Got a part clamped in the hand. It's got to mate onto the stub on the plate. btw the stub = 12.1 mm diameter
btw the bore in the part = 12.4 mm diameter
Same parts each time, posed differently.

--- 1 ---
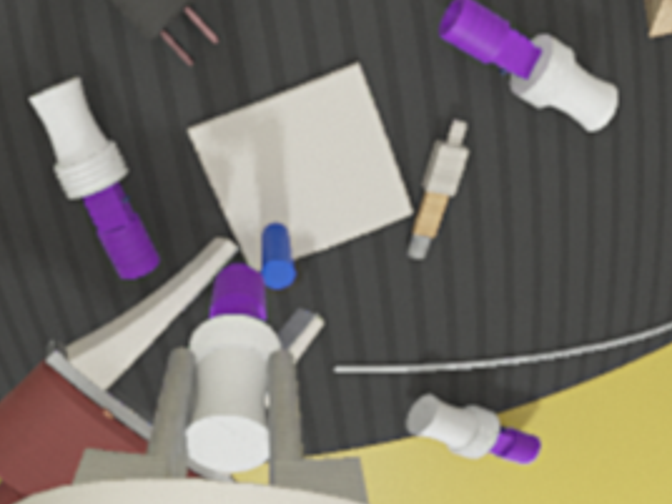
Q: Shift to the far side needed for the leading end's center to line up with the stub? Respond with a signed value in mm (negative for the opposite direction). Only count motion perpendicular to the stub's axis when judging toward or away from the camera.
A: -3.7

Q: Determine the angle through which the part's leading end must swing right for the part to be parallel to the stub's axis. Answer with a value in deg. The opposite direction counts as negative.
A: 0

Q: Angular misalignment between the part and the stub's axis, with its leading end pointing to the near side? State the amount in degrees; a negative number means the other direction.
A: 0

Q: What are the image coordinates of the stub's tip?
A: (277, 274)

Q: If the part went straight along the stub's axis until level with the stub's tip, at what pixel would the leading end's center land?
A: (240, 282)

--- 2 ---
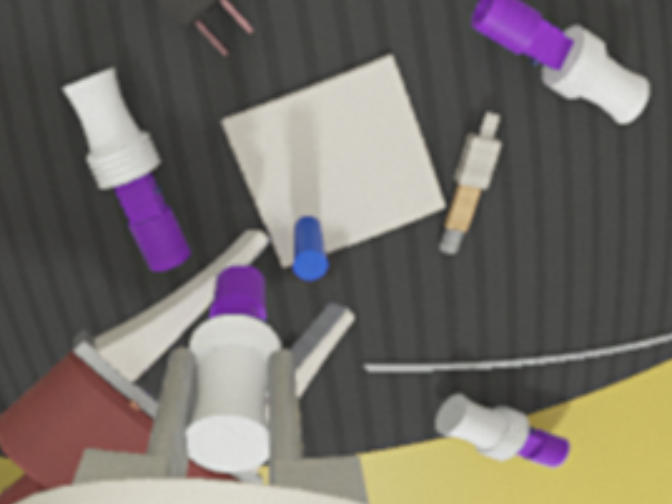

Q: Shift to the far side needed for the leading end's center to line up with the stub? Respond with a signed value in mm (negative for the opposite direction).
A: -8.6

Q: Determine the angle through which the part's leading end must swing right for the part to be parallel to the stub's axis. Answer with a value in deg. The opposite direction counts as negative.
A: 3

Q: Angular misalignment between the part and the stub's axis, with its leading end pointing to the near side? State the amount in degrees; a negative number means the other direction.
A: 1

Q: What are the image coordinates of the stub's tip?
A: (310, 265)

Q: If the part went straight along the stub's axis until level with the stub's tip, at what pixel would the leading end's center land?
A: (240, 282)

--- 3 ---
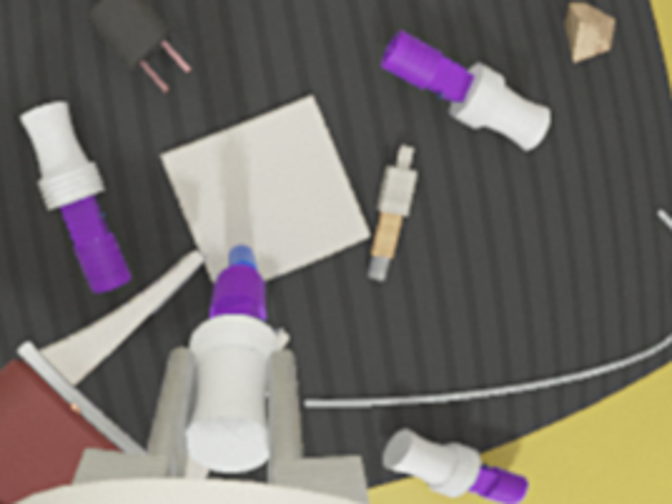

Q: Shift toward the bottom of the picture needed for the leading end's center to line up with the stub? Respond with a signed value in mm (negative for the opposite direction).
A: -0.2

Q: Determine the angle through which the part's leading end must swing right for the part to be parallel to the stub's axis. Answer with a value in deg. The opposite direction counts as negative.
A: -3

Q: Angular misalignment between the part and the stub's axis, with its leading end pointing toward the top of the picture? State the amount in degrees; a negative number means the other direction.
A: 16

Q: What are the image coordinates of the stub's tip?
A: (243, 275)

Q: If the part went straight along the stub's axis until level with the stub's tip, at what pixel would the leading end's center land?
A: (239, 276)

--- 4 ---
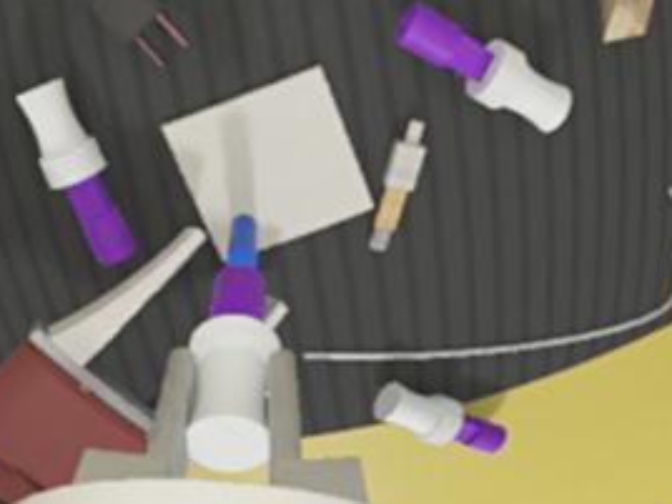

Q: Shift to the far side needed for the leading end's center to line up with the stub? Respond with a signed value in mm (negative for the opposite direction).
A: 0.0

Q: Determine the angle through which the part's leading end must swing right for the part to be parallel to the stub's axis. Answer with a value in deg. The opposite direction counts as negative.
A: 0

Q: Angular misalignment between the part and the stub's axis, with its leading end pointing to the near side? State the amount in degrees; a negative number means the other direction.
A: 0

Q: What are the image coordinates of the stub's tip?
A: (241, 261)

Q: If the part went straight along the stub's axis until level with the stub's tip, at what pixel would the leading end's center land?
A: (241, 261)

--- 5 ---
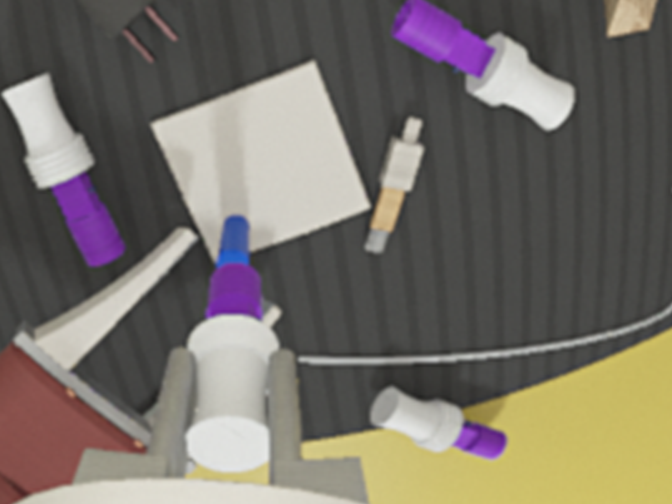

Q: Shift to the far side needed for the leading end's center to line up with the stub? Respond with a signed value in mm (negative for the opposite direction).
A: -2.4

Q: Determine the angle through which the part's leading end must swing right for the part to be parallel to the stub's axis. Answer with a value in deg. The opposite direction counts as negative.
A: 1

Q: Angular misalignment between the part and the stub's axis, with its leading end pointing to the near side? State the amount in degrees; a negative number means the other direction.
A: 0

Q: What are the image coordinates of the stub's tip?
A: (232, 262)

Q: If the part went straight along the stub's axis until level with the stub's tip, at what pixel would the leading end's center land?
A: (237, 268)

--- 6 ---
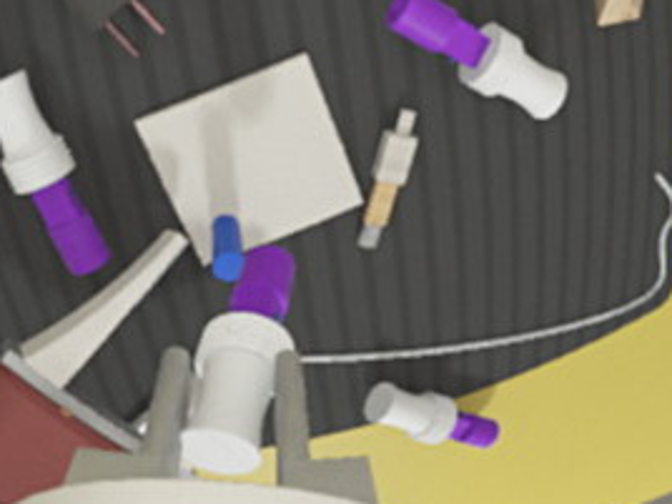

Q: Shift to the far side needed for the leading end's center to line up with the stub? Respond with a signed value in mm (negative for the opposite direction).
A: 0.7

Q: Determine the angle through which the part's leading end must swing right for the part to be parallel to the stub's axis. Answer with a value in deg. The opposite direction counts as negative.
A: -16

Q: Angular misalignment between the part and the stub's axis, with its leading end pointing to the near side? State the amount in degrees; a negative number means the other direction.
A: 7

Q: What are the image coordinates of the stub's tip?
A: (229, 266)

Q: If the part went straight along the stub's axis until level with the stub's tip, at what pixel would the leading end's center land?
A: (267, 259)
